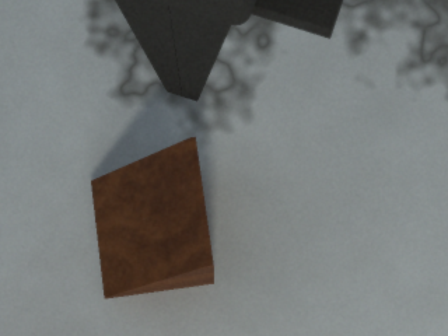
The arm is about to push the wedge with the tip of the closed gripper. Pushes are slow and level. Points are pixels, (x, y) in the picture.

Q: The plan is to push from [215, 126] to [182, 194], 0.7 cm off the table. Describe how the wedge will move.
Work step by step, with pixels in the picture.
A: In the picture, it goes mostly down.
The center of mass is at [166, 222]. Projected to the push's height, it's at [167, 226].
The push's line passes through the center of mass.
Pushing down, through the center of mass, slides it with almost no turn.
Answer: It slides along with almost no turn.
